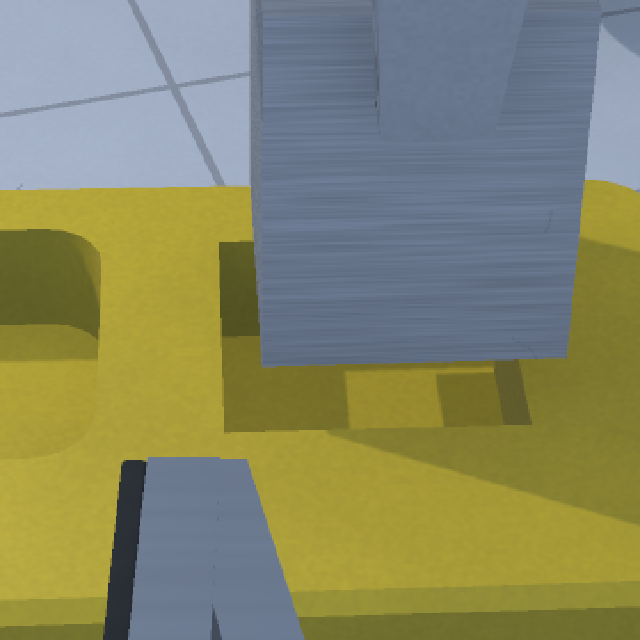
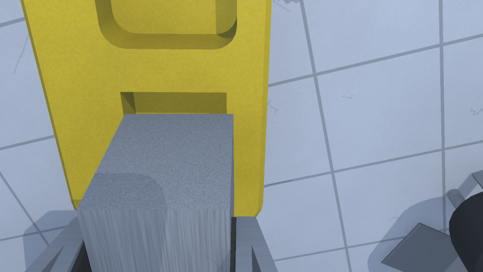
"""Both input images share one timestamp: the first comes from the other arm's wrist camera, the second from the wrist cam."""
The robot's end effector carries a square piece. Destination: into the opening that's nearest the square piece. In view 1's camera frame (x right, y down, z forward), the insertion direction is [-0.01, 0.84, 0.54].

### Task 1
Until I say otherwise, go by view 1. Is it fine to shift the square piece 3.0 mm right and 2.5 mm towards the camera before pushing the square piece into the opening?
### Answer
Not yet. That move goes the wrong way. Shift the square piece 3.0 mm left and 2.5 mm towards the camera. Then guide it straight in.

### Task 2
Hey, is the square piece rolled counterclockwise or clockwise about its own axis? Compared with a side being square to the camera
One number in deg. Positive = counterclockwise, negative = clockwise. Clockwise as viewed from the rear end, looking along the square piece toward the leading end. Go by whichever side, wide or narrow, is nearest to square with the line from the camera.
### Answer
7
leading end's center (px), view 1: (400, 266)
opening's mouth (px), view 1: (366, 328)
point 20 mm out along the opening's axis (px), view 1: (372, 161)
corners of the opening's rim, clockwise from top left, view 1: (218, 241), (493, 235), (531, 424), (224, 432)
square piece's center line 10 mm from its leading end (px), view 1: (404, 183)
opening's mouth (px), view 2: (177, 137)
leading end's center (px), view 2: (182, 158)
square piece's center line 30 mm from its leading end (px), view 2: (166, 237)
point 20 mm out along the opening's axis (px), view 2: (166, 180)
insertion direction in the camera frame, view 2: [0.00, -0.51, 0.86]
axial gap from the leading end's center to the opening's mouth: 5.8 mm
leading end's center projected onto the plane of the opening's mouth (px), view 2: (185, 147)
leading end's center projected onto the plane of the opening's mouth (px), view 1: (398, 313)
